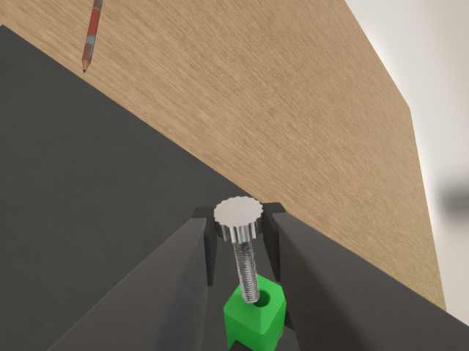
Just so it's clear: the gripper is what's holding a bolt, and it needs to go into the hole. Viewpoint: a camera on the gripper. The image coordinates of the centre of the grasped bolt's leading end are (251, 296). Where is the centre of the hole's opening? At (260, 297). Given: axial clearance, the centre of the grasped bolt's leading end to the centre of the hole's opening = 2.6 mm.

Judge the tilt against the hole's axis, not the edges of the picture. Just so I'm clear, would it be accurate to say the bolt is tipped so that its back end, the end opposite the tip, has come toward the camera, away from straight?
No
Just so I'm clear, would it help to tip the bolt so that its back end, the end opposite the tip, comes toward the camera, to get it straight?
Yes
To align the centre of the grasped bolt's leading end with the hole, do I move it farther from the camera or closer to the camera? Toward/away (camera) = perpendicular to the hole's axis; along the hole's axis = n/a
Farther
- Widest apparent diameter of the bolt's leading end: 17 px
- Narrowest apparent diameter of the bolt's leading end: 14 px
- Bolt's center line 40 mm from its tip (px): (240, 229)
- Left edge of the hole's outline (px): (250, 297)
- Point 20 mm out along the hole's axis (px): (260, 271)
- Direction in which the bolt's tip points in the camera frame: [0.13, 0.86, 0.50]
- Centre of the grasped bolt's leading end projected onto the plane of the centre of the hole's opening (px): (251, 299)
